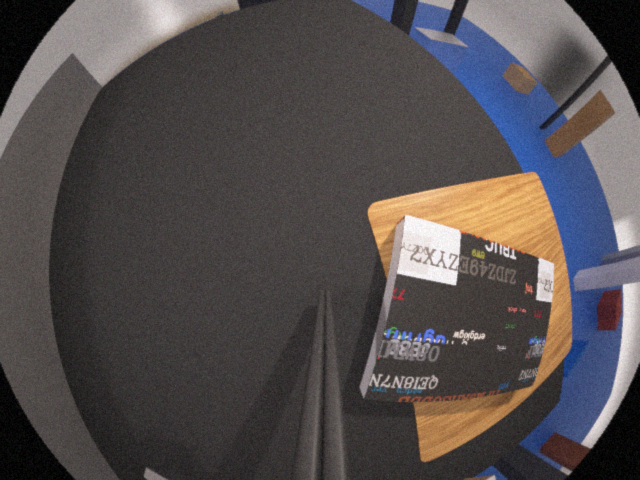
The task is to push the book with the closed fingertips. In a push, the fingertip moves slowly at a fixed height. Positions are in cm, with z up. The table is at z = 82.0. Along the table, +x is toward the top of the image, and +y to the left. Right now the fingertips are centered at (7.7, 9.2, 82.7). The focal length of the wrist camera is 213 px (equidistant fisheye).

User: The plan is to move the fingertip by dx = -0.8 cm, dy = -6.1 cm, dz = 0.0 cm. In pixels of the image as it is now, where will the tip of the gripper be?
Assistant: (414, 303)

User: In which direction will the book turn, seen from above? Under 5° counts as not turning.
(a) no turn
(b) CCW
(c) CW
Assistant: a

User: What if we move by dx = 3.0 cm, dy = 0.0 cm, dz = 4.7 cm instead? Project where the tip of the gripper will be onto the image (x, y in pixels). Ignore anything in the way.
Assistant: (324, 232)

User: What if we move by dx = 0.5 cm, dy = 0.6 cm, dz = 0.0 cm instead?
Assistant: (315, 288)

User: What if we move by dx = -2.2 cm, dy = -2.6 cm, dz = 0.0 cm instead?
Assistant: (365, 327)

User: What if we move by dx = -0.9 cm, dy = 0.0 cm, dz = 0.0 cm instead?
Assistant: (324, 309)
